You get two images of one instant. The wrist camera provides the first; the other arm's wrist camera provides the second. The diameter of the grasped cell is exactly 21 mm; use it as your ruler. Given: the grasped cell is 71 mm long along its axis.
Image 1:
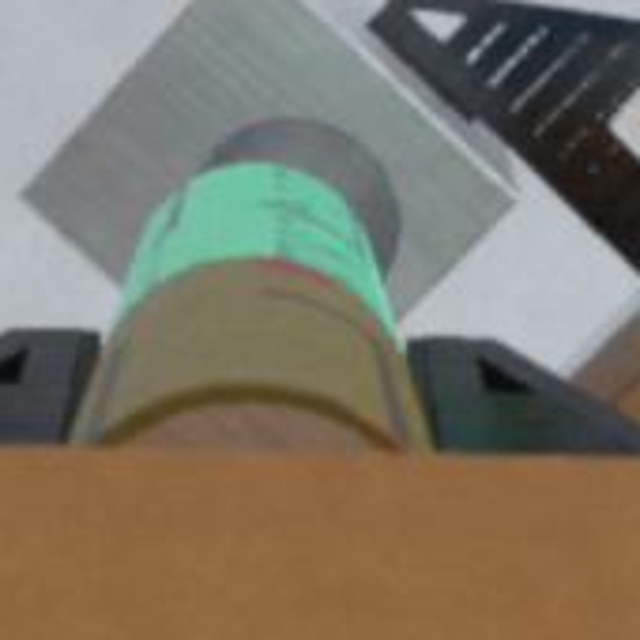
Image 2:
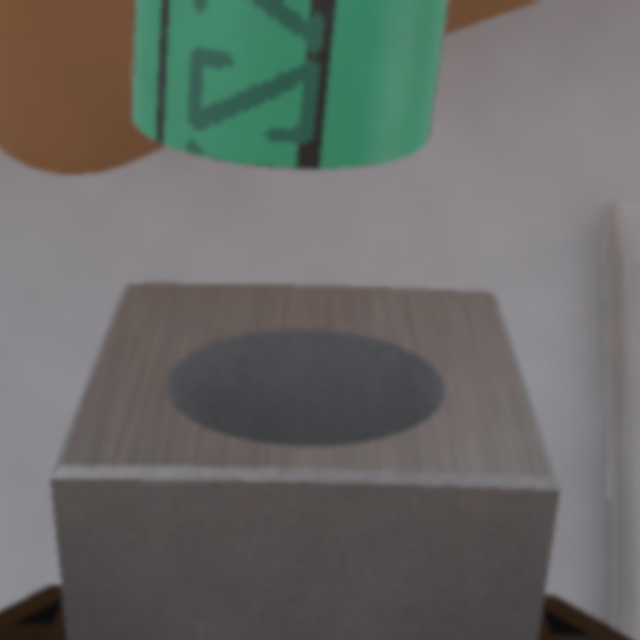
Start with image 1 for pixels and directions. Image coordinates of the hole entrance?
(292, 224)
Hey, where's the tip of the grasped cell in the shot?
(254, 281)
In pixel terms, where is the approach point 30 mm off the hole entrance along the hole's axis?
(261, 286)
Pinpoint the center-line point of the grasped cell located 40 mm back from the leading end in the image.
(251, 413)
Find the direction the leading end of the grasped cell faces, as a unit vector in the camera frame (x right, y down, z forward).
[-0.03, -0.29, 0.96]
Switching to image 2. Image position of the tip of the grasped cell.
(281, 122)
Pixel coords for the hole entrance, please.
(306, 382)
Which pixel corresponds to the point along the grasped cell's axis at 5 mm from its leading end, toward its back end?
(286, 56)
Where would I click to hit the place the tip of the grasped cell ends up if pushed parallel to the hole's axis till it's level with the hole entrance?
(276, 380)
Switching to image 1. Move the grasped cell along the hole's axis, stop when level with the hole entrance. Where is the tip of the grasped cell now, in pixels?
(275, 240)
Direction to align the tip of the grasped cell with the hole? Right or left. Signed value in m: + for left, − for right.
-0.0016
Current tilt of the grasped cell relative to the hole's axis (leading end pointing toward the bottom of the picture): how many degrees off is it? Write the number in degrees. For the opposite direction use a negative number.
-1
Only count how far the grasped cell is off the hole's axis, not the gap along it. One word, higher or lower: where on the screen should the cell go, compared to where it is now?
higher
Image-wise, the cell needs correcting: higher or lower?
Higher
